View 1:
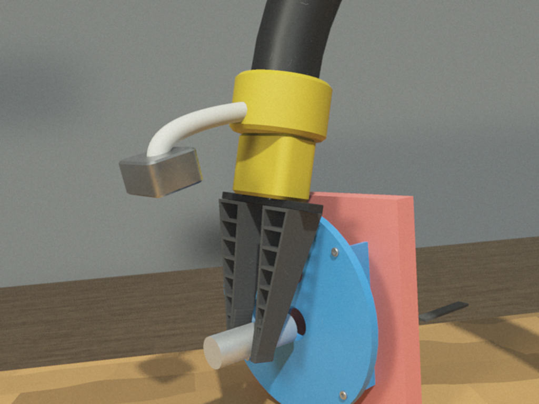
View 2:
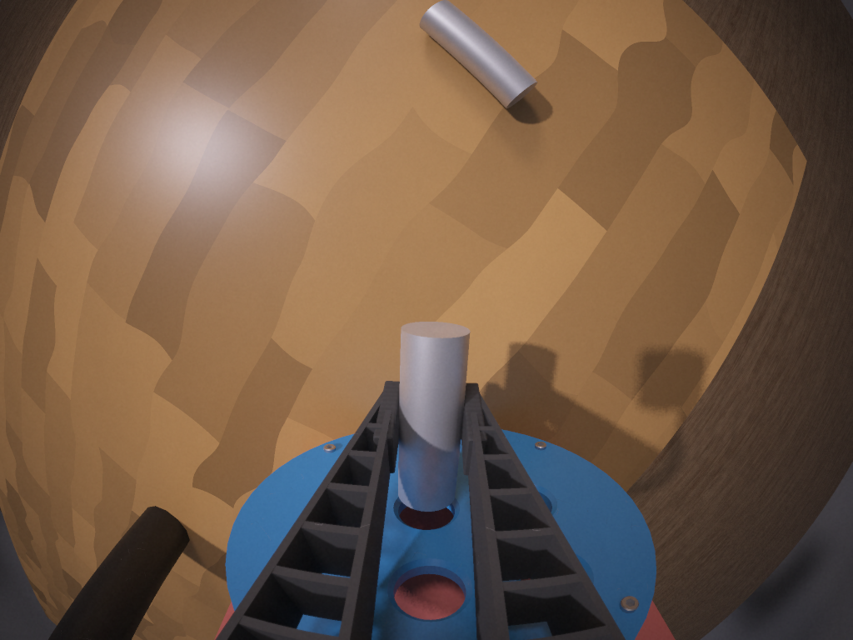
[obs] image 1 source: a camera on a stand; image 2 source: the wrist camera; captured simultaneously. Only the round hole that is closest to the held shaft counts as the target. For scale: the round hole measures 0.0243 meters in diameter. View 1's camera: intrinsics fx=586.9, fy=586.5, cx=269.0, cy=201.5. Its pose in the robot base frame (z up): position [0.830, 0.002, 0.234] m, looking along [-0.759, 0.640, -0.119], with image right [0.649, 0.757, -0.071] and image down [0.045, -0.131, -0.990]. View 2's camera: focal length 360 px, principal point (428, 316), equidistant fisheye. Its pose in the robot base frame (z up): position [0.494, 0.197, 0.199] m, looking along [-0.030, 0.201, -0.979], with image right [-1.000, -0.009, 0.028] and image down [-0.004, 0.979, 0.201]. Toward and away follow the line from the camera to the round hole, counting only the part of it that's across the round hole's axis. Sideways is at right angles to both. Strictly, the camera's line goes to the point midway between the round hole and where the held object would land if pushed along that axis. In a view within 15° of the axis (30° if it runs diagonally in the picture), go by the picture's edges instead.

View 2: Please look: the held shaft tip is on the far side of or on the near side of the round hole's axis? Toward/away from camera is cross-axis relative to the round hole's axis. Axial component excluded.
far side
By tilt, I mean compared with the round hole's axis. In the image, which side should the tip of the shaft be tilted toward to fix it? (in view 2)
Right
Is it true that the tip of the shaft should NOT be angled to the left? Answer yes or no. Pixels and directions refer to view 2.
yes
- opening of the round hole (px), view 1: (293, 323)
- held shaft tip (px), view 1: (287, 327)
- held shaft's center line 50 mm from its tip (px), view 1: (235, 344)
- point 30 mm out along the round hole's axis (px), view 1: (265, 333)
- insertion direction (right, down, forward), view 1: [0.76, -0.13, 0.64]
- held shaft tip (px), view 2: (426, 493)
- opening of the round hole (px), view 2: (426, 507)
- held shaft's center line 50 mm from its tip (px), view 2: (432, 385)
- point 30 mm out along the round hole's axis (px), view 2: (427, 450)
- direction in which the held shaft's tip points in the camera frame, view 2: [-0.04, 0.98, 0.20]
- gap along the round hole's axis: 7.2 mm
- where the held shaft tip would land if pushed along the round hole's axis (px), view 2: (426, 505)
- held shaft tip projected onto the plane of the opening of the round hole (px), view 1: (293, 324)
